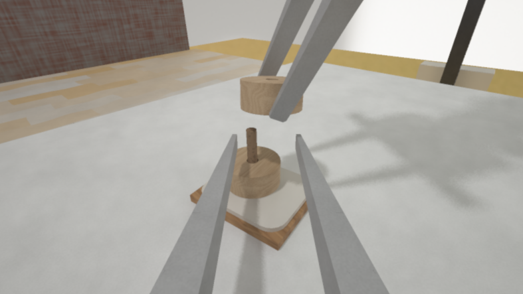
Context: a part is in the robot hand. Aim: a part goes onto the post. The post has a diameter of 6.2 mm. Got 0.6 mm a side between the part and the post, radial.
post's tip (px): [251, 129]
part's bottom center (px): [271, 108]
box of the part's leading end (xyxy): [240, 102, 302, 115]
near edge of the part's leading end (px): [273, 115]
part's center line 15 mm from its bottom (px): [272, 81]
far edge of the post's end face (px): [251, 127]
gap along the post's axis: 11.7 mm
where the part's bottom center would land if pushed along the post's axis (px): [271, 126]
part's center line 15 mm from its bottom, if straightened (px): [271, 82]

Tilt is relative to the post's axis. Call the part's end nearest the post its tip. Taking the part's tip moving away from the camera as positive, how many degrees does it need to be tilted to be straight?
10°

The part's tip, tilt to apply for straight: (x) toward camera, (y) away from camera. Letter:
y

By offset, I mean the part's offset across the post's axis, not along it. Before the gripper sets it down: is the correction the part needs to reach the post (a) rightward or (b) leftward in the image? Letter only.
b

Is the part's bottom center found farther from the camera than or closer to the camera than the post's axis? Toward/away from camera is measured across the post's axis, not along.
farther
